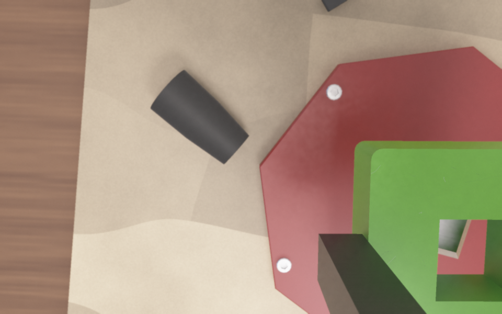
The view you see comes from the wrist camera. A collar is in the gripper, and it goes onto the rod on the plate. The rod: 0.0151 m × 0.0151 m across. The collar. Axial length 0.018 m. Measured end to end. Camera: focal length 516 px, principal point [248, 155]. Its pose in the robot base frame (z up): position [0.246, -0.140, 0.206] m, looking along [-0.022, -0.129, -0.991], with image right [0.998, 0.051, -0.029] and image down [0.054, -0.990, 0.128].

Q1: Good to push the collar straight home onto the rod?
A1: No. Roll the collar 15° clockwise, as seen from its tail end. Then push it straight on.
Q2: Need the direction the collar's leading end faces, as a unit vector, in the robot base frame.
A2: [-0.03, -0.01, -1.00]
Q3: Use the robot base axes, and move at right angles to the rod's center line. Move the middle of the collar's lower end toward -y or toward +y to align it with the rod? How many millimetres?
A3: +y, 1.1 mm
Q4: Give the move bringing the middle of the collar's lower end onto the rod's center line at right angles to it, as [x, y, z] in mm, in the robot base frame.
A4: [0.2, 1.1, 0.0]
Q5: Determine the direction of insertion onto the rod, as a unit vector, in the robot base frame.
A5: [0.00, 0.00, -1.00]
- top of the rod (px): [443, 229]
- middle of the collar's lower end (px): [449, 238]
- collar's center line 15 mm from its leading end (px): [473, 256]
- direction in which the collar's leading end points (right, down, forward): [-0.01, -0.12, 0.99]
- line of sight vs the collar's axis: 27°
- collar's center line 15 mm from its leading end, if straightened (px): [471, 256]
